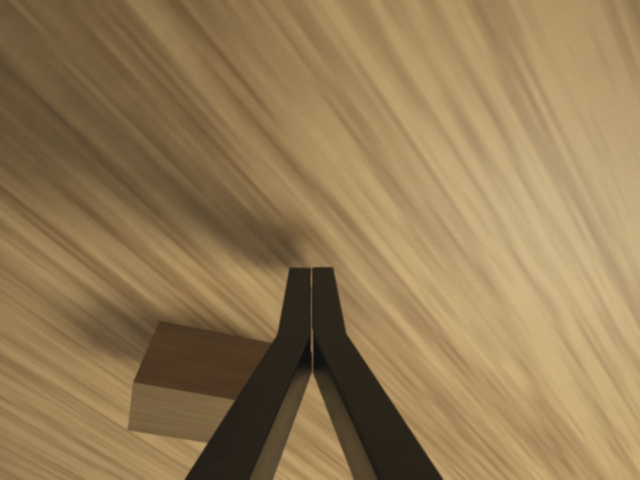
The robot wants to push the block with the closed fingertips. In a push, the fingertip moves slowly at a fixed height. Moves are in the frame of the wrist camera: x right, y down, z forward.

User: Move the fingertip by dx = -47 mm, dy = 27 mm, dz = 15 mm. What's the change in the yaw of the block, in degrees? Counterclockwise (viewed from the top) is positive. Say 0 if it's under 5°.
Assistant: 23

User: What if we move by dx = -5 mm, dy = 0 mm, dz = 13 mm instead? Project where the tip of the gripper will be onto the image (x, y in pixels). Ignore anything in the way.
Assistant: (297, 283)

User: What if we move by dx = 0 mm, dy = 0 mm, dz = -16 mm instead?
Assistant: (310, 293)
